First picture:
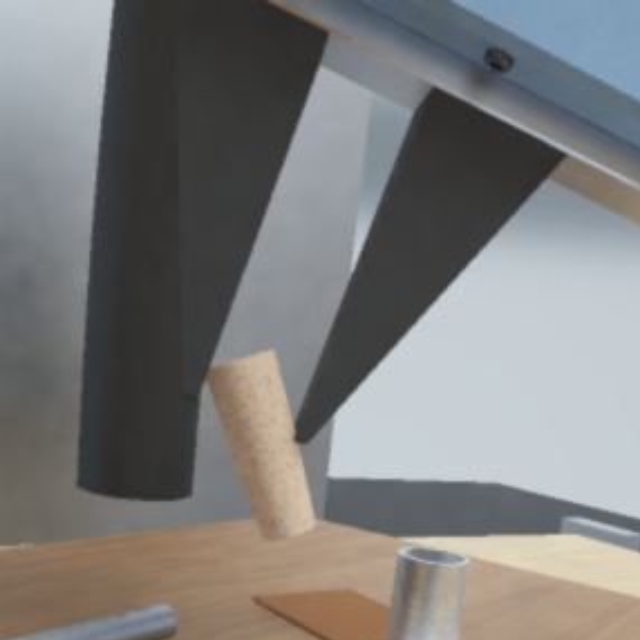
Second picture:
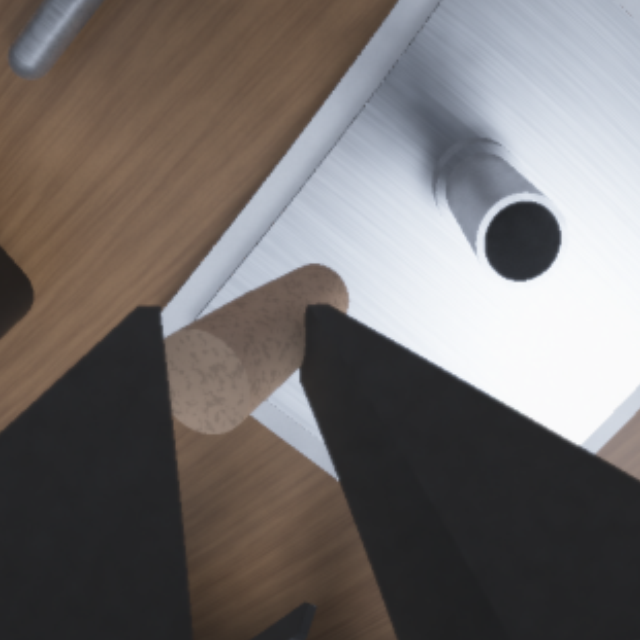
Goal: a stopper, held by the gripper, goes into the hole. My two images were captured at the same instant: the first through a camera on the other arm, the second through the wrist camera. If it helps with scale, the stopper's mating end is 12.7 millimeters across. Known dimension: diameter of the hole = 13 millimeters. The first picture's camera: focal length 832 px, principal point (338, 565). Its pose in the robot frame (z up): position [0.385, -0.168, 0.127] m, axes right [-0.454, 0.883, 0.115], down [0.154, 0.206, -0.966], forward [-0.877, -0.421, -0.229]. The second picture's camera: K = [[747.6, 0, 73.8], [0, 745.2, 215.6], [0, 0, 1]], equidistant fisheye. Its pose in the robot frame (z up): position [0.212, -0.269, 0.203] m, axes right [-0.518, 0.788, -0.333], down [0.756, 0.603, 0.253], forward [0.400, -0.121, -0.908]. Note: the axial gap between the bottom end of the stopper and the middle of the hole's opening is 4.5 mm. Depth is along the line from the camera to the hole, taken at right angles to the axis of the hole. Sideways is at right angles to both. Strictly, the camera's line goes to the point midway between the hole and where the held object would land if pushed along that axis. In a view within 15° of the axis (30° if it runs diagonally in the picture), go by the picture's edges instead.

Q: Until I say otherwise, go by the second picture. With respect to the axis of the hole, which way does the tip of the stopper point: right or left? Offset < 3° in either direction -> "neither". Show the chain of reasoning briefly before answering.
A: Tip at (317, 296)
30 mm back along its center line: (216, 371)
If it were straight, that would be at (307, 388)
The difference has a component of 84.7 px left
At about 8.23 px/mm, that's 84.7 / 8.23 = 10.3 mm
Its rear end leans asin(10.3 / 30) = 20° that way, so its tip points right
=> right
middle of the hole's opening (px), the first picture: (434, 555)
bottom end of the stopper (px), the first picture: (289, 531)
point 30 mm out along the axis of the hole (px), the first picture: (455, 413)
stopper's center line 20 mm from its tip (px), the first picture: (259, 431)
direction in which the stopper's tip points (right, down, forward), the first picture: [0.26, 0.93, 0.27]
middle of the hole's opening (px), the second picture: (523, 241)
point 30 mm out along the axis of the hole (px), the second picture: (578, 315)
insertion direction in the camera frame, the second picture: [0.33, -0.25, 0.91]
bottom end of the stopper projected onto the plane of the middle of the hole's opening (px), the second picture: (318, 286)
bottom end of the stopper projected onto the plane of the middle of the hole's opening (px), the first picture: (287, 553)
